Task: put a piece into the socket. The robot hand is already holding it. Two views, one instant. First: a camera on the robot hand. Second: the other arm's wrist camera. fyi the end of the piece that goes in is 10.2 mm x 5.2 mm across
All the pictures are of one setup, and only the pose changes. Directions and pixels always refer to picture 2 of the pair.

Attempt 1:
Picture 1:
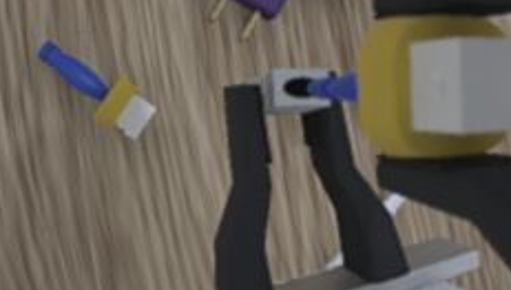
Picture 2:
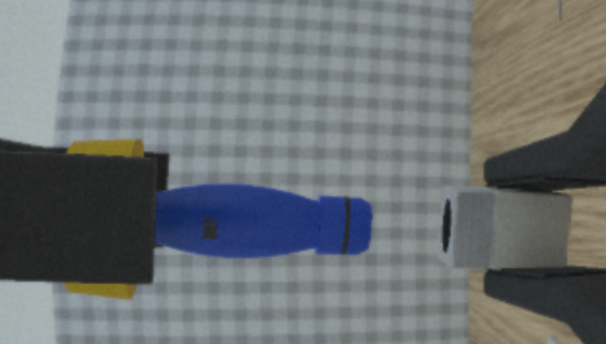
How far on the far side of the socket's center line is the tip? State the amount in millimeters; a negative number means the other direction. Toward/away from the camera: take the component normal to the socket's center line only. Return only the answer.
-1.9

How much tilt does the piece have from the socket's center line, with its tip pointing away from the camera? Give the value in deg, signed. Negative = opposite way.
6

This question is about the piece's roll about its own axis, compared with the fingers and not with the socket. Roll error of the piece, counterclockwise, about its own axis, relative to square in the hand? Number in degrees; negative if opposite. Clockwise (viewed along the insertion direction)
0

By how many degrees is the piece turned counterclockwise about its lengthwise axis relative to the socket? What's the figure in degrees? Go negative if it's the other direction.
1

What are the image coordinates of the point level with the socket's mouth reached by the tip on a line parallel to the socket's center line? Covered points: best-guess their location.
[449, 228]

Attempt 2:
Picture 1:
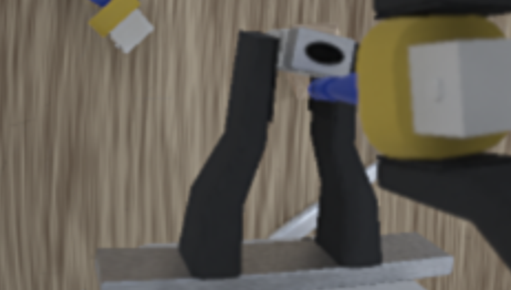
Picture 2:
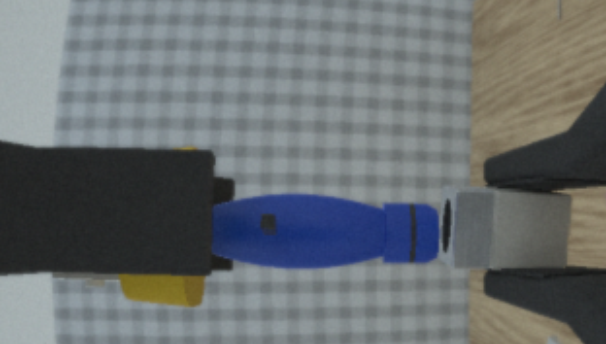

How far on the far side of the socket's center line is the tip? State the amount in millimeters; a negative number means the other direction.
-7.9

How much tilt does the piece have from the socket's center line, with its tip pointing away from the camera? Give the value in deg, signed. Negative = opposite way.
-3

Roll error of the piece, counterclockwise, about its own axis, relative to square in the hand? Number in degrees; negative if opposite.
3

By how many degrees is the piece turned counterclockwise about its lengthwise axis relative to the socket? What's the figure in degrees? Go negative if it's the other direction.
15

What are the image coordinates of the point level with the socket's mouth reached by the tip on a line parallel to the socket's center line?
[460, 234]
